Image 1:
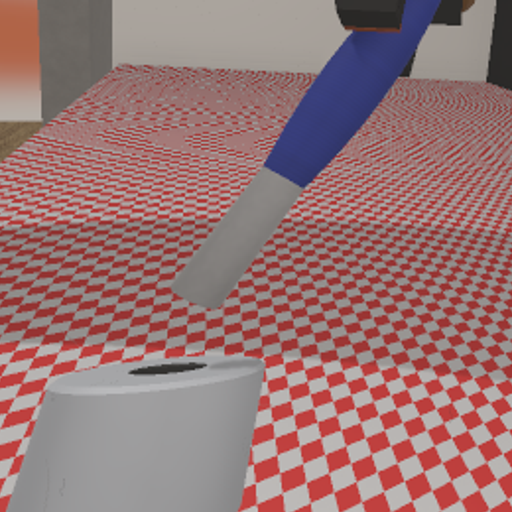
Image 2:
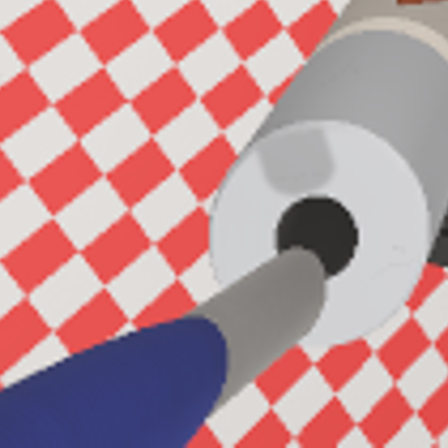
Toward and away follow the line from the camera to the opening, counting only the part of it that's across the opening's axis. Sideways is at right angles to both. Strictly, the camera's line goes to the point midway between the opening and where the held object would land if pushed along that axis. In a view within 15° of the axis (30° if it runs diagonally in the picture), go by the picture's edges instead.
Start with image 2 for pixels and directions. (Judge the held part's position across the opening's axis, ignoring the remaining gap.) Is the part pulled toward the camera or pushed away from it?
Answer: pulled

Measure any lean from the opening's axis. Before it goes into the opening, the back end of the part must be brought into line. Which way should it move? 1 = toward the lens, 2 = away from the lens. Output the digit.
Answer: 2

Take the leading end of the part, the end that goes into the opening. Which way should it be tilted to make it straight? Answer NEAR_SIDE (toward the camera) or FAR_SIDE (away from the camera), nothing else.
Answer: NEAR_SIDE

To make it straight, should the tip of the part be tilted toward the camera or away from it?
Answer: The tip should be tilted 23.5° toward the camera.

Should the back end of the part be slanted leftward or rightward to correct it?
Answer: It should be slanted rightward.
